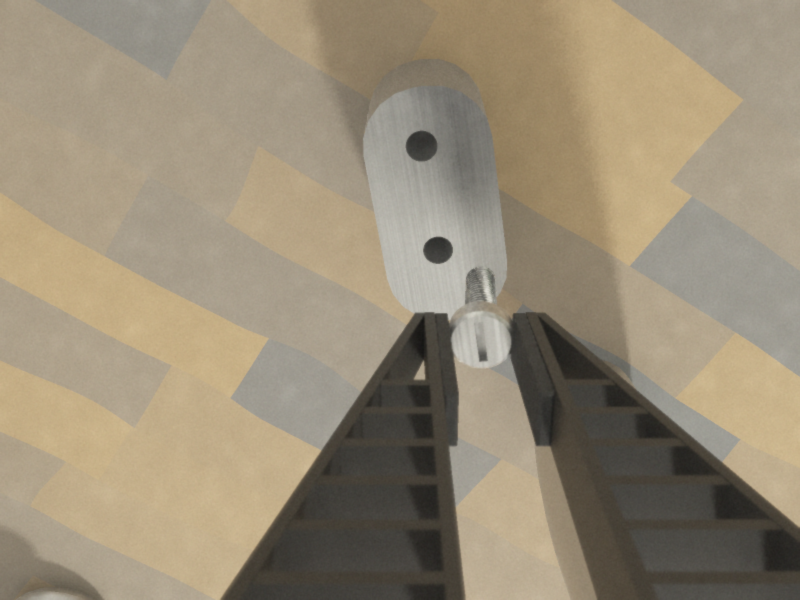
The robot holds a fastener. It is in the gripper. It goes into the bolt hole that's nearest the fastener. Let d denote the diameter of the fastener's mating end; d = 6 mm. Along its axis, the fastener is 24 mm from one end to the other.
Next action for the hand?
Swing the fastener's rear end 4° right, pivoting on its tip. Shift the fastener 0.0081 m left and 0.0017 m to the far side. Then slide it straight in.
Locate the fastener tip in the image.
(480,279)
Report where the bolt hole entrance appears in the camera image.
(438,250)
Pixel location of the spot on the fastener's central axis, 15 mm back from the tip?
(480,315)
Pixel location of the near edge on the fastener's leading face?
(479,266)
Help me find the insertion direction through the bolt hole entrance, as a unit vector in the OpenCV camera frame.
[0.02, -0.46, 0.89]
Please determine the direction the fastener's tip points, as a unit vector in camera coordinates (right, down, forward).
[0.08, -0.46, 0.88]
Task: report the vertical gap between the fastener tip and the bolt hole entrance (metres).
0.0198
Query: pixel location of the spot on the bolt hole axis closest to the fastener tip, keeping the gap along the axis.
(440,291)
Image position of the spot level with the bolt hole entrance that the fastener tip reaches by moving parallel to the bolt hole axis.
(474,239)
